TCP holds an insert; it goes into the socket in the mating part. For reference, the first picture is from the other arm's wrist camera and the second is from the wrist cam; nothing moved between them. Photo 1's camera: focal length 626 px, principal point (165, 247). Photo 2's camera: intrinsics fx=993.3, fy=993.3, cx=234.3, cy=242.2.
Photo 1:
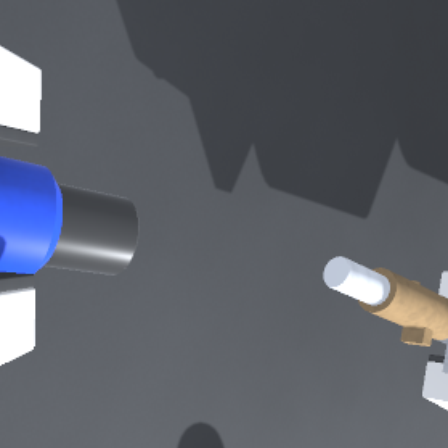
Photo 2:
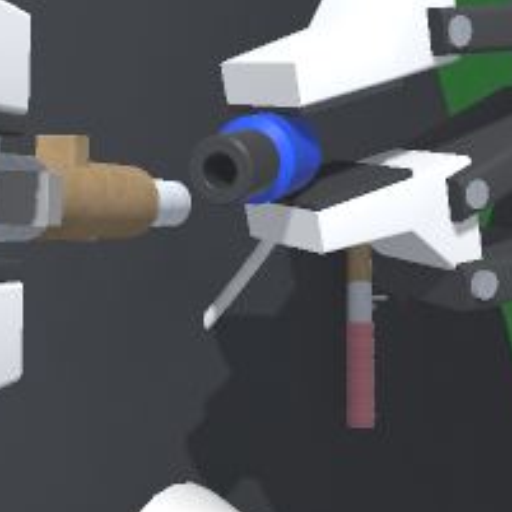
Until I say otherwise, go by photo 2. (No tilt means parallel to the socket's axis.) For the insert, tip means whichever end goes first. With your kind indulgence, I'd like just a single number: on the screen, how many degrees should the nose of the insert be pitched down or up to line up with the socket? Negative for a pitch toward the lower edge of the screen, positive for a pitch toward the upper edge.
+10°
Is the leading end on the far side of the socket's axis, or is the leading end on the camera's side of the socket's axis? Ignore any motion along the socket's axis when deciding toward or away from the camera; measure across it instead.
camera's side
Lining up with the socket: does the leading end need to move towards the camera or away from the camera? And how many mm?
away, 7.9 mm
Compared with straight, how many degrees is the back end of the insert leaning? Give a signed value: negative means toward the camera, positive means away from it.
-3°
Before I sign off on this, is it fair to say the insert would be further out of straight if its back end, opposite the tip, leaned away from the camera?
No
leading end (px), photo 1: (335, 271)
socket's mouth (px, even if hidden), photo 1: (120, 236)
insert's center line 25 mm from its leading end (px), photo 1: (440, 318)
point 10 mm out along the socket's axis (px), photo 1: (187, 248)
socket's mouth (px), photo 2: (219, 171)
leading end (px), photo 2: (171, 203)
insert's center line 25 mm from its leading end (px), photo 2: (22, 198)
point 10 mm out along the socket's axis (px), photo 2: (184, 182)
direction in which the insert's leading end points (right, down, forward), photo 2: [0.40, -0.02, 0.92]
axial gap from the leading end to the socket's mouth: 29.0 mm
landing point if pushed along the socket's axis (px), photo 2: (277, 166)
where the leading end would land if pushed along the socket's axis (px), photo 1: (156, 240)
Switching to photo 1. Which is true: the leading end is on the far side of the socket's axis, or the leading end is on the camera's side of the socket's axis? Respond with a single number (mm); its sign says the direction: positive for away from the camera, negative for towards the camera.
-8.1
